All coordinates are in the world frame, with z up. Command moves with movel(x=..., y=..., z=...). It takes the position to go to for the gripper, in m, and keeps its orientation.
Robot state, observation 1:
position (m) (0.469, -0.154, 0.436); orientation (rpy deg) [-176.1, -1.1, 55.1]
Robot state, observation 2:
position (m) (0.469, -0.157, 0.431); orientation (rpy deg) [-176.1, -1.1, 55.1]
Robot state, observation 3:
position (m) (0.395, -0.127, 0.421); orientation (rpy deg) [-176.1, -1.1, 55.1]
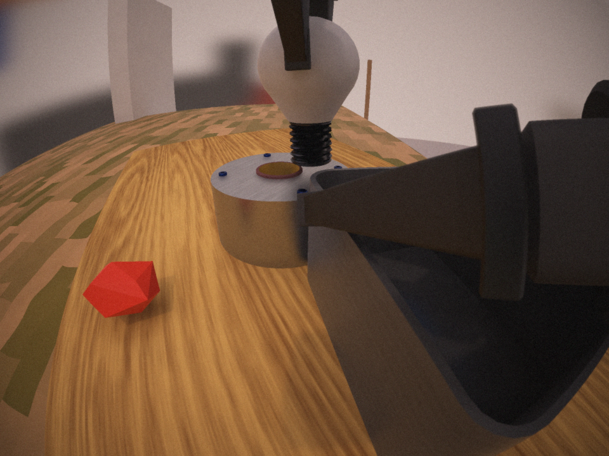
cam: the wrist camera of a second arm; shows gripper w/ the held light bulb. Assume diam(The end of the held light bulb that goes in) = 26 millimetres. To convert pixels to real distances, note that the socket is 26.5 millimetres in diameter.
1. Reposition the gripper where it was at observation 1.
movel(x=0.469, y=-0.154, z=0.436)
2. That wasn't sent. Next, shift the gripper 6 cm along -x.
movel(x=0.335, y=-0.127, z=0.421)
